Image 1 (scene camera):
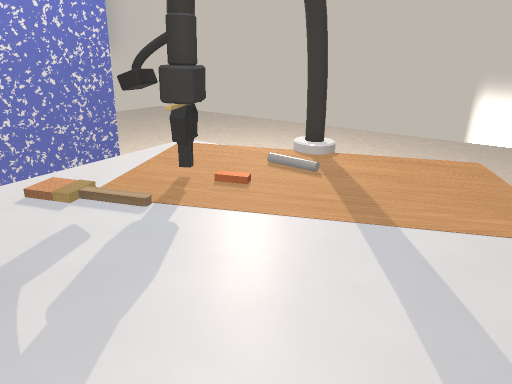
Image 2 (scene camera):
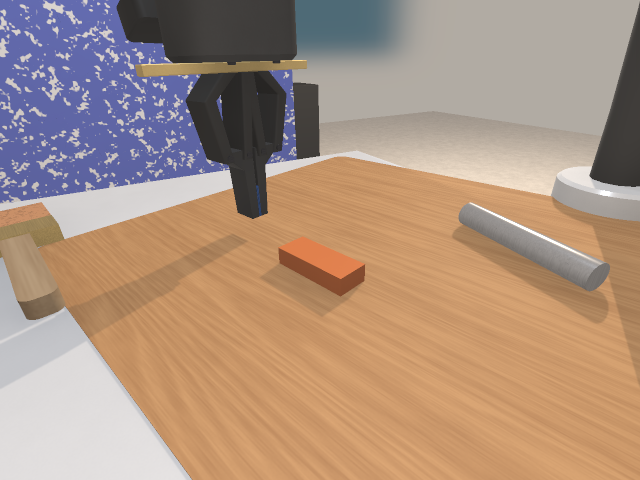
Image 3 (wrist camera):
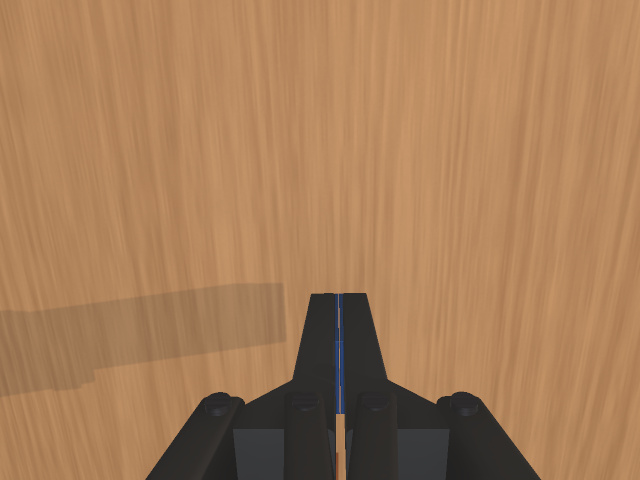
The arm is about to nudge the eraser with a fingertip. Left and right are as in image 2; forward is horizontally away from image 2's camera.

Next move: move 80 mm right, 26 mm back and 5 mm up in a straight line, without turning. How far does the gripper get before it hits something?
All the way
